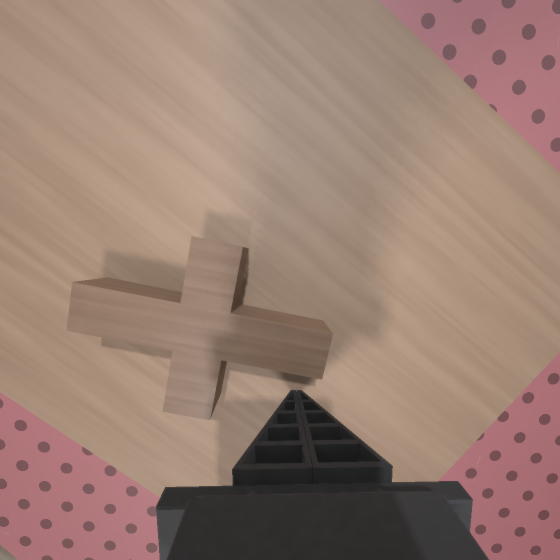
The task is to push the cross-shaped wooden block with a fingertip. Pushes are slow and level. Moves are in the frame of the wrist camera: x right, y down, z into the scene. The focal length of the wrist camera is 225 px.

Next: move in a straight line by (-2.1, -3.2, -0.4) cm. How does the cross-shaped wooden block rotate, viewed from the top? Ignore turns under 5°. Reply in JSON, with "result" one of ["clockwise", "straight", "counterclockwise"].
{"result": "counterclockwise"}

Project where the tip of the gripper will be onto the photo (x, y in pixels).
(257, 340)

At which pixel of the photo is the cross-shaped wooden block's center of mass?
(208, 325)

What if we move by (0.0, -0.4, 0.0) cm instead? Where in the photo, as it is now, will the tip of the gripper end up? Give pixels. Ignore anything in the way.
(296, 390)

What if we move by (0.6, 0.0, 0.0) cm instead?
(307, 397)
